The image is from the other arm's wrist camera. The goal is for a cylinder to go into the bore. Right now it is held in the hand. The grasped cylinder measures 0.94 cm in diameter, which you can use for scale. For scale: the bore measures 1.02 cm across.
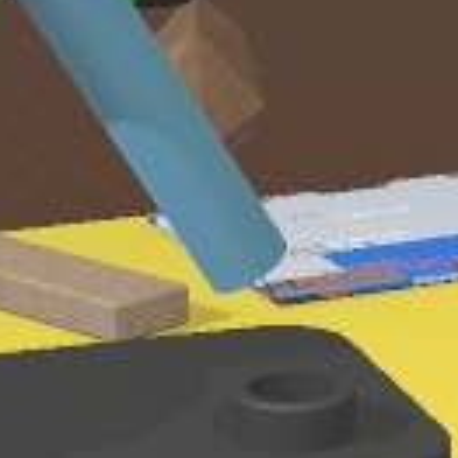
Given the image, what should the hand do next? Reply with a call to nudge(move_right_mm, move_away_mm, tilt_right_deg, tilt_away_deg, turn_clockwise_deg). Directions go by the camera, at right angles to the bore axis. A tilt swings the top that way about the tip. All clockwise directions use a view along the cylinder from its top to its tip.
nudge(4.5, 1.7, 29, 11, 0)
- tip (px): (249, 265)
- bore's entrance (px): (292, 386)
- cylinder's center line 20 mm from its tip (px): (152, 118)
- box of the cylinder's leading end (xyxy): [211, 237, 287, 293]
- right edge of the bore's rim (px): (339, 385)
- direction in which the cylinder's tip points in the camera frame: [0.53, 0.75, 0.41]
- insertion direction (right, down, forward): [0.04, 0.94, 0.33]
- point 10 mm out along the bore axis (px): (291, 298)
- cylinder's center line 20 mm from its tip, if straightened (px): (245, 81)
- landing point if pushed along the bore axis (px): (251, 391)
